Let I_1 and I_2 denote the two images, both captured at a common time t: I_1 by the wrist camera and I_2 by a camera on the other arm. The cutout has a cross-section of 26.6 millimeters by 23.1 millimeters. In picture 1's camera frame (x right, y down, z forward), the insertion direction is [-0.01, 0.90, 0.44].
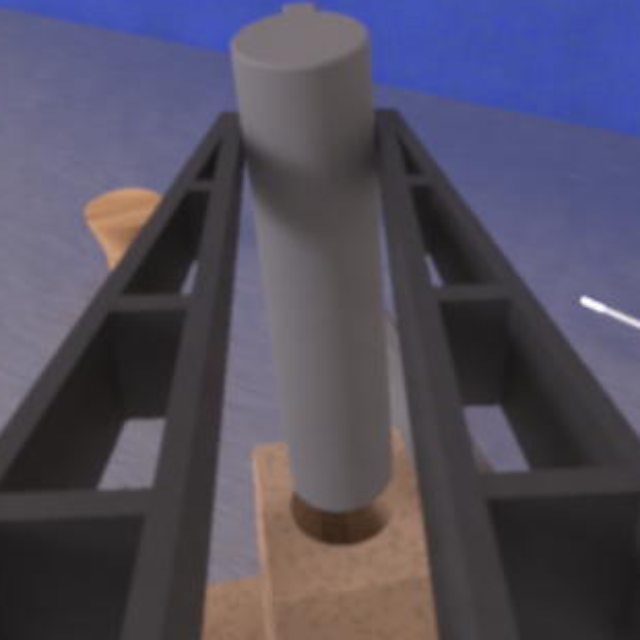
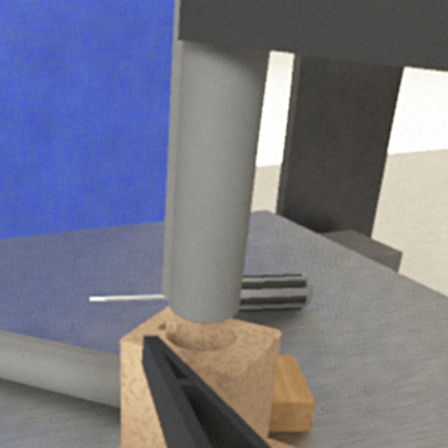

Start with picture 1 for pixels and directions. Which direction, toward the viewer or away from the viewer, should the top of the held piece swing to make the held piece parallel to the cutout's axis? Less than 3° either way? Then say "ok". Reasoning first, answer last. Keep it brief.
If it were straight, the held piece would be seen about 44° from end-on
It's seen about 40° from end-on
Its top leans 44 - 40 = 4° toward the viewer, so its bottom points away from the viewer
=> away

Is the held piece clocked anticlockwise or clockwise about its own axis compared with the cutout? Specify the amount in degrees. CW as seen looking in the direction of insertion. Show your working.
Across its bottom, its midline runs from (293, 473) to (390, 464)
Matched to the cutout, that would run from (293, 479) to (389, 458)
So it's rolled about 9° clockwise
=> clockwise, 9°
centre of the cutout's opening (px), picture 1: (342, 502)
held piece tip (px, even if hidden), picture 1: (342, 469)
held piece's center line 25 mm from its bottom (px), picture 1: (333, 384)
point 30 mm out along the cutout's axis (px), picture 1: (341, 398)
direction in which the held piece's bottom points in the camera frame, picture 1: [0.05, 0.86, 0.50]
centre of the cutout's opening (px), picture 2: (200, 335)
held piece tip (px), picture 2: (203, 306)
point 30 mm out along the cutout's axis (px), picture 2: (206, 248)
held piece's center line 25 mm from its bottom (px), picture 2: (209, 234)
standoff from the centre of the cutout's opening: 10.4 mm
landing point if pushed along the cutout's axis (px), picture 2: (201, 335)
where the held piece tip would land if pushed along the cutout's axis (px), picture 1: (342, 503)
